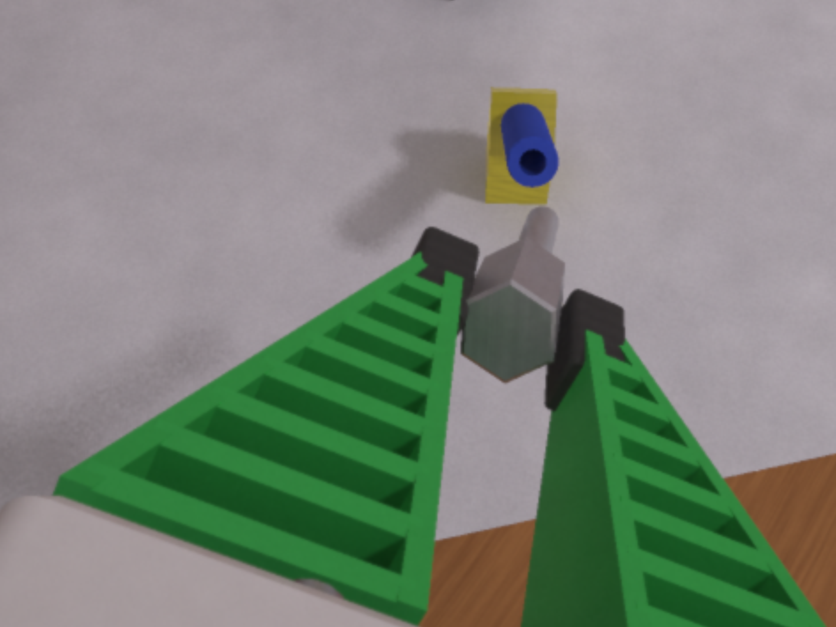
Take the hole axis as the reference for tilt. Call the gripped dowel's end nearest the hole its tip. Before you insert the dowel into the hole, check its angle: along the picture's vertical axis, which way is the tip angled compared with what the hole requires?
Down
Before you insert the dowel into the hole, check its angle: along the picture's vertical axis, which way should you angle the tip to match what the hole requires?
Up
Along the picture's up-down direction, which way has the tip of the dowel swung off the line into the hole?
Downward
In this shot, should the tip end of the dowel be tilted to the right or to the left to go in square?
It should be tilted to the left.
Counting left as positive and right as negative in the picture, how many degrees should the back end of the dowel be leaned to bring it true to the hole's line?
-8°
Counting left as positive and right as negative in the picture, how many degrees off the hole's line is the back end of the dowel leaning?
8°
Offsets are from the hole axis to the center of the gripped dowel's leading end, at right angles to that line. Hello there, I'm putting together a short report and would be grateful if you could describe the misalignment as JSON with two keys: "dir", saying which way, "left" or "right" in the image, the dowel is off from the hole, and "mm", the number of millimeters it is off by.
{"dir": "left", "mm": 2.0}
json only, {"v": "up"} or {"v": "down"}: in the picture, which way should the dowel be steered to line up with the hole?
{"v": "down"}
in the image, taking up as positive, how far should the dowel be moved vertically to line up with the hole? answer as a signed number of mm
-3.6 mm
